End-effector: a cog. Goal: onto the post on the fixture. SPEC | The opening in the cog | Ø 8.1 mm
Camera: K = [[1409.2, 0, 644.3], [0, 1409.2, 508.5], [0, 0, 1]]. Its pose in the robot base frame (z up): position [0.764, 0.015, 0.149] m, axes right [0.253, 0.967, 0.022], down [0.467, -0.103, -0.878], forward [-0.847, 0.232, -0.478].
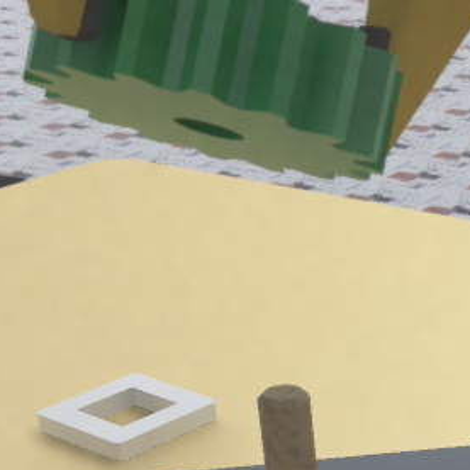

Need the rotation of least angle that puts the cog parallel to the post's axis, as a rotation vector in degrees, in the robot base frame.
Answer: [18, 23, 0]
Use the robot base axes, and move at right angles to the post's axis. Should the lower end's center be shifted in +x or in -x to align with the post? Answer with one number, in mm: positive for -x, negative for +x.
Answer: 6.1
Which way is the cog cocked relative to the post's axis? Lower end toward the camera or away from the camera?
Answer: toward
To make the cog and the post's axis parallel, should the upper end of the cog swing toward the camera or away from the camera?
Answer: toward
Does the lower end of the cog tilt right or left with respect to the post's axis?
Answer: left
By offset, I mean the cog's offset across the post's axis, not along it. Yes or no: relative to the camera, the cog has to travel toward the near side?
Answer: No
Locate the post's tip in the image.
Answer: (282, 392)
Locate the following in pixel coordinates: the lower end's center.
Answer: (209, 129)
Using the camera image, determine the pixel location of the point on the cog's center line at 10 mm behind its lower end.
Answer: (226, 44)
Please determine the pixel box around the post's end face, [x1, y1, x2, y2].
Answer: [263, 384, 302, 400]
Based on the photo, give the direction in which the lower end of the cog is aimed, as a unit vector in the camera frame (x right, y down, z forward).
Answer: [-0.21, 0.98, 0.02]
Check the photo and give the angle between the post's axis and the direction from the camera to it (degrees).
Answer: 67°
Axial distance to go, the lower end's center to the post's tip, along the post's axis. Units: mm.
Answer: 36.2 mm
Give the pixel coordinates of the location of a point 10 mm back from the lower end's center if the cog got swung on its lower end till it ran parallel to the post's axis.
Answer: (197, 39)
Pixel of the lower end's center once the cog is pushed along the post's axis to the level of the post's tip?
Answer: (244, 414)
